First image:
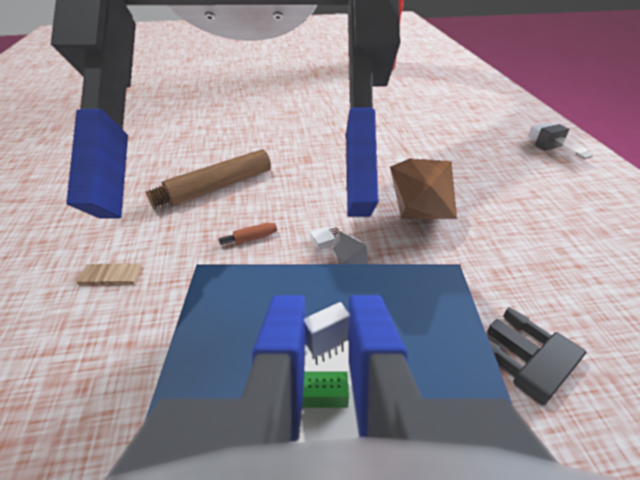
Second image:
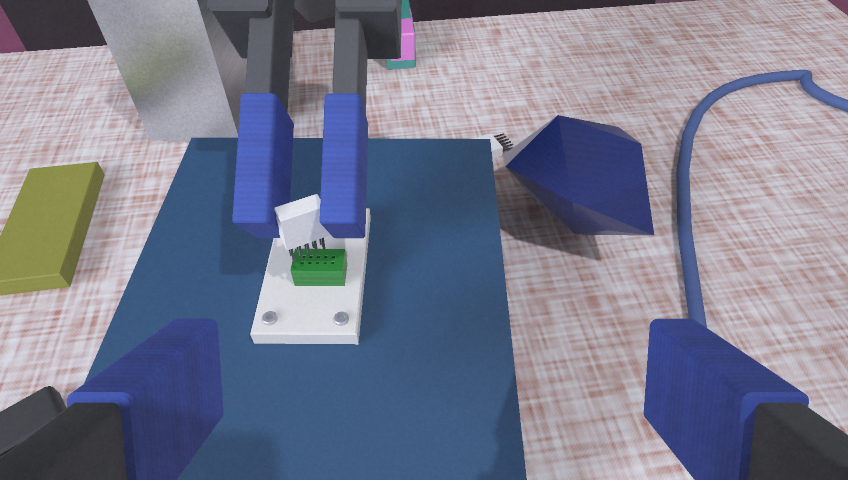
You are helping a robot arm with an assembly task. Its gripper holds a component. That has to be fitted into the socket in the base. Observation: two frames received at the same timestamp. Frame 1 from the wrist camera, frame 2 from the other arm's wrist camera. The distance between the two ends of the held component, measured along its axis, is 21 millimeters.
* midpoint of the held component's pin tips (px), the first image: (328, 355)
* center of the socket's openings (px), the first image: (324, 383)
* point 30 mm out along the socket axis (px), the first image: (324, 331)
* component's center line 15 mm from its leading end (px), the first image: (326, 328)
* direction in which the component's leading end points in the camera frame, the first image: [0.04, 0.75, 0.66]
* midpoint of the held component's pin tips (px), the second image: (307, 252)
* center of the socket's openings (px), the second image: (318, 259)
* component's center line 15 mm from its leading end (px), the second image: (301, 220)
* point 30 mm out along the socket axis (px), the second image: (304, 195)
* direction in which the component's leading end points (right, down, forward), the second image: [-0.04, 0.66, 0.75]
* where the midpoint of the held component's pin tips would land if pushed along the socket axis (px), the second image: (312, 271)
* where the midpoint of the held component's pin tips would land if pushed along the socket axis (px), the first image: (327, 370)

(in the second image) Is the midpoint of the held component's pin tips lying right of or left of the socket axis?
left

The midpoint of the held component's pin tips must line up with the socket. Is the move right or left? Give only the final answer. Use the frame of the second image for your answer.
right

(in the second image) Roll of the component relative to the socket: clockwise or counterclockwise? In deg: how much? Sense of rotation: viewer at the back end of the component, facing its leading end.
29° counterclockwise

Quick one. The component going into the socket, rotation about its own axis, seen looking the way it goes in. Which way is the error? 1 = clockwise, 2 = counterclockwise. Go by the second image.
2

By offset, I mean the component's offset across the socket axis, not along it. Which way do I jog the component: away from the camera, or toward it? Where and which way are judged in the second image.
away

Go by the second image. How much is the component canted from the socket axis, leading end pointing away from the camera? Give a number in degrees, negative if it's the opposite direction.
1

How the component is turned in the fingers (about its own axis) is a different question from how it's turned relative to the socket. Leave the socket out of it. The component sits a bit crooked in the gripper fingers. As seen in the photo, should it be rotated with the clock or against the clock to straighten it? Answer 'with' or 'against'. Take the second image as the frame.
with

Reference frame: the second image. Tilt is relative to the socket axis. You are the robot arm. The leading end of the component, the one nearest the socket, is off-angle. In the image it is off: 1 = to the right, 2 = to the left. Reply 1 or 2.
2

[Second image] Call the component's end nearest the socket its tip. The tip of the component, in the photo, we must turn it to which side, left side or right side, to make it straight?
right
